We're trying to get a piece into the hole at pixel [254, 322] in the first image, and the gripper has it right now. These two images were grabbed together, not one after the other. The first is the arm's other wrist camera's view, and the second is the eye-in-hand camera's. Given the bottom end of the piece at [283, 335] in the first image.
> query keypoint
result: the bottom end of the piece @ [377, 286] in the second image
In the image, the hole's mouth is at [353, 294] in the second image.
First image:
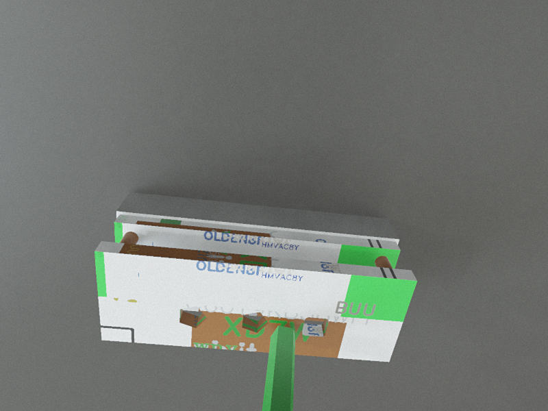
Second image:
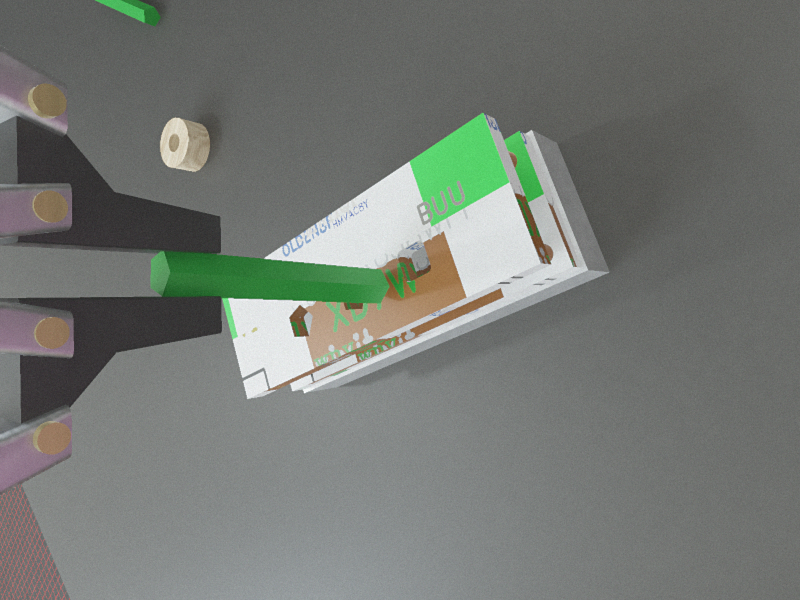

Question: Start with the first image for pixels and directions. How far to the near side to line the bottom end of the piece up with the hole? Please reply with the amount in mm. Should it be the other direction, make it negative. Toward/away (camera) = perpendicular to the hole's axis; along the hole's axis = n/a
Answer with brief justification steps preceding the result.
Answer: The first image: tip at [283, 335], hole at [254, 322]
The second image: tip at [377, 286], hole at [353, 294]
Let g be the gap along the axis, d the offset away from the first image's camera, and s the offset to the right in the first image
s ≈ 9.7 mm
In the first image it looks 4.0 mm out along the axis: 0.68 g + 0.74 d - 0.04 s = 4.0
In the second image it looks -5.7 mm out along the axis: 0.66 g - 0.37 d - 0.65 s = -5.7
Solving: g = 2.8 mm, d = 3.4 mm
Answer: +3.4
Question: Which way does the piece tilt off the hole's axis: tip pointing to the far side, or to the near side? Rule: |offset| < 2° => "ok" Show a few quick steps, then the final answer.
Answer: If it were straight, the piece would be seen about 44° from end-on
It's seen about 39° from end-on
Its rear end leans 44 - 39 = 5° to the near side, so its tip points to the far side
Answer: Far side
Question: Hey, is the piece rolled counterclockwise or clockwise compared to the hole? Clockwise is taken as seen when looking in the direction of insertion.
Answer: Clockwise
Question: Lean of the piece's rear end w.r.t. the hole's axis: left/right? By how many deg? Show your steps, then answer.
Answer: Tip at [283, 335]
20 mm back along its center line: [280, 382]
If it were straight, that would be at [286, 386]
The difference has a component of 6.5 px left
At about 3.51 px/mm, that's 6.5 / 3.51 = 1.9 mm
Its rear end leans asin(1.9 / 20) = 5° that way, so its tip points right
Answer: Left, 5°
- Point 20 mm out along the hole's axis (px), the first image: [252, 371]
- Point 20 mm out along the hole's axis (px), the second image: [294, 293]
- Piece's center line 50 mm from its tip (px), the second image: [176, 274]
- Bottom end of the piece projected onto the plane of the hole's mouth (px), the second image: [384, 286]
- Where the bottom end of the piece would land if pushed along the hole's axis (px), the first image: [283, 329]
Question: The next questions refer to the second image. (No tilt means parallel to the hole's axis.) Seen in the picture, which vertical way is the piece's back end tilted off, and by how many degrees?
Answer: Up, 2°
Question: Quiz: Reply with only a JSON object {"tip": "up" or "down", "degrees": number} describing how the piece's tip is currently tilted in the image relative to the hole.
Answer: {"tip": "down", "degrees": 2}
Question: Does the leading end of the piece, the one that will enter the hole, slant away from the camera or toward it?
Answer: toward
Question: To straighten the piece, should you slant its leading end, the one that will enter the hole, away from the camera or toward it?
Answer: away
